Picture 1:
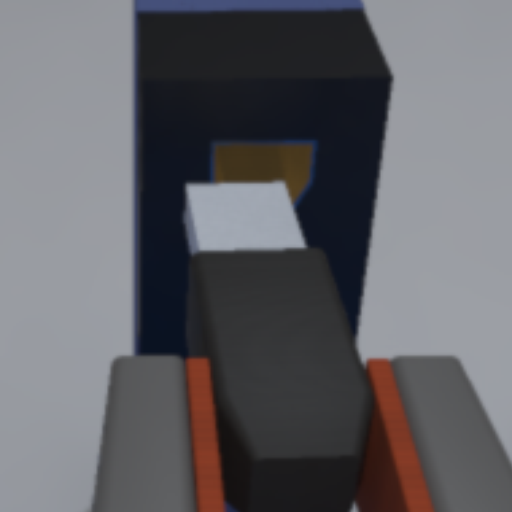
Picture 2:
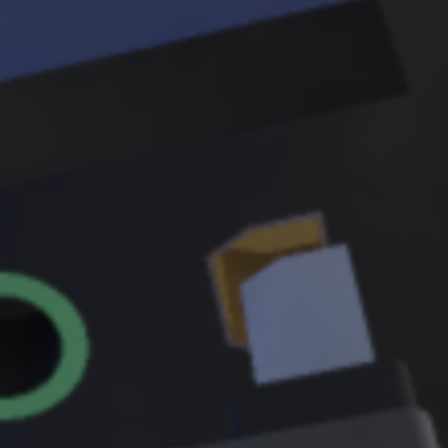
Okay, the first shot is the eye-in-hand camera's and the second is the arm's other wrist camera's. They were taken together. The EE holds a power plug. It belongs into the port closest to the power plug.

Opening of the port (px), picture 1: (261, 175)
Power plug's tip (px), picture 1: (233, 212)
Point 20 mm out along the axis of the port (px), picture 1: (279, 262)
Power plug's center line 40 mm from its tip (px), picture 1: (288, 434)
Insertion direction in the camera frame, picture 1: [0.00, -0.57, 0.82]
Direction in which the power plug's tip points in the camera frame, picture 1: [-0.05, -0.56, 0.83]
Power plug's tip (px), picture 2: (302, 313)
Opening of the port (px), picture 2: (275, 289)
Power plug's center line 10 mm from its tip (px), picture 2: (317, 387)
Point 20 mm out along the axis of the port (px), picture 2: (297, 421)
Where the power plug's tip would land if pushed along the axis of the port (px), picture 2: (288, 237)
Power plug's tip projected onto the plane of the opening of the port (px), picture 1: (225, 162)

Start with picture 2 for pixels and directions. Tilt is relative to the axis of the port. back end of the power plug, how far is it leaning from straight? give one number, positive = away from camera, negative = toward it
+3°

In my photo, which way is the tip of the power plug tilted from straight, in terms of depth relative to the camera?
Toward the camera

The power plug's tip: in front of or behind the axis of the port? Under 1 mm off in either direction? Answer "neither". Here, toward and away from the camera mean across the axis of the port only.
In front

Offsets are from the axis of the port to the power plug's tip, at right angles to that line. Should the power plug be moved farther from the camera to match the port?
Yes

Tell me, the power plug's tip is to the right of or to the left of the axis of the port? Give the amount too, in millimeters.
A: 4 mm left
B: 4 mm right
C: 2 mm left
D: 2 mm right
D
